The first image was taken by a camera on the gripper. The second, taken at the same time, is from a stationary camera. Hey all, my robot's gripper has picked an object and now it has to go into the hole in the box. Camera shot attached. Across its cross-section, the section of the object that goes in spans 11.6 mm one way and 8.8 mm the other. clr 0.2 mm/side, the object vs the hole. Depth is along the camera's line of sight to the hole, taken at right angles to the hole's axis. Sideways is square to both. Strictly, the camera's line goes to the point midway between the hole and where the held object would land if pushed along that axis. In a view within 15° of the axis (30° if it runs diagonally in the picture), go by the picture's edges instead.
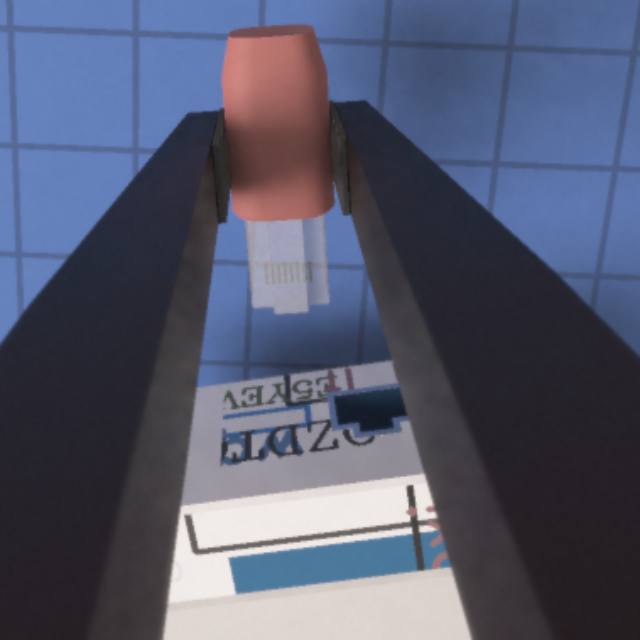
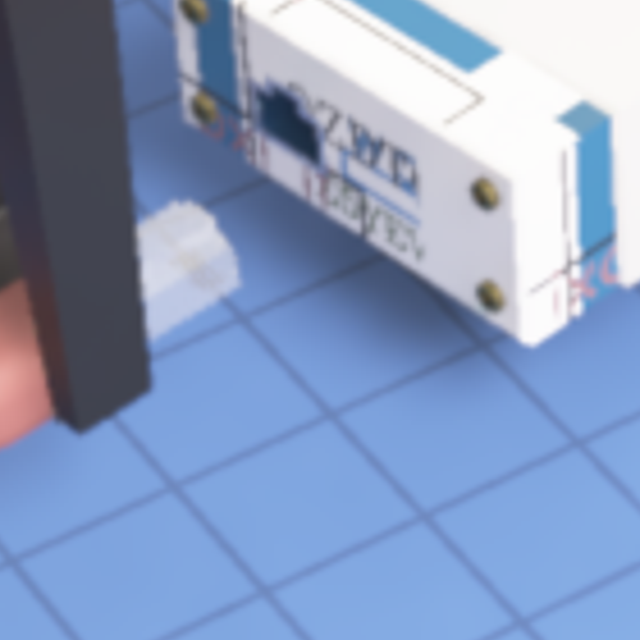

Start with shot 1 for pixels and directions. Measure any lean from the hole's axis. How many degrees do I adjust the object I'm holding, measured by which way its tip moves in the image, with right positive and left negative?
5°
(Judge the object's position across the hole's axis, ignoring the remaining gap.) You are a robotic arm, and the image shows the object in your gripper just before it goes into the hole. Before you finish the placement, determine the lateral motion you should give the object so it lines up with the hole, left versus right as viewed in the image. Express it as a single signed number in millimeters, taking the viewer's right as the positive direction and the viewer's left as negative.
+10 mm
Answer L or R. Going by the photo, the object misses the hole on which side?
L
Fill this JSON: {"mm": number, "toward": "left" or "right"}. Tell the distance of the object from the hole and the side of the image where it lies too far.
{"mm": 10, "toward": "left"}
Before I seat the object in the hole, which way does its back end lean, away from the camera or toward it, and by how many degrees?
Away from the camera, by 4 degrees.
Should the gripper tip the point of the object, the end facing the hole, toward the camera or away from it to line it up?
Away from it
